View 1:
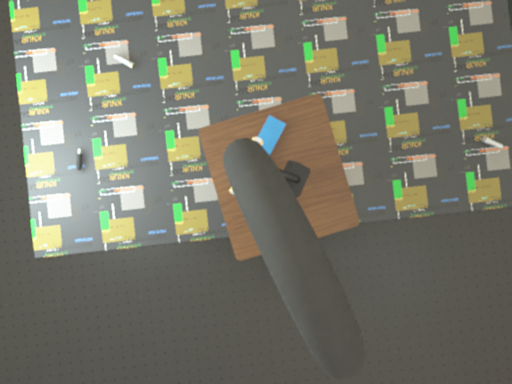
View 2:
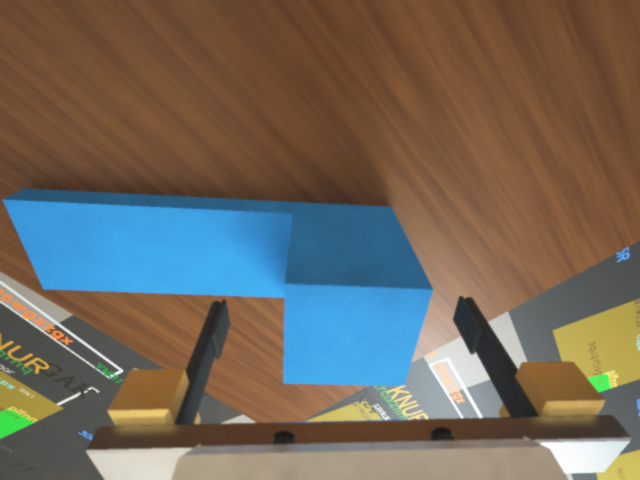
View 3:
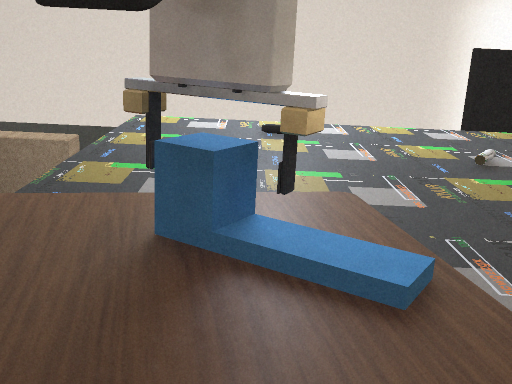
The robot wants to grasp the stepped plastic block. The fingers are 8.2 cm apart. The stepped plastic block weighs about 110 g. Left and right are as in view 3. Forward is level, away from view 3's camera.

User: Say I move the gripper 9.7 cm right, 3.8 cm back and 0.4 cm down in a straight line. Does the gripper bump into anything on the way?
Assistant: Yes
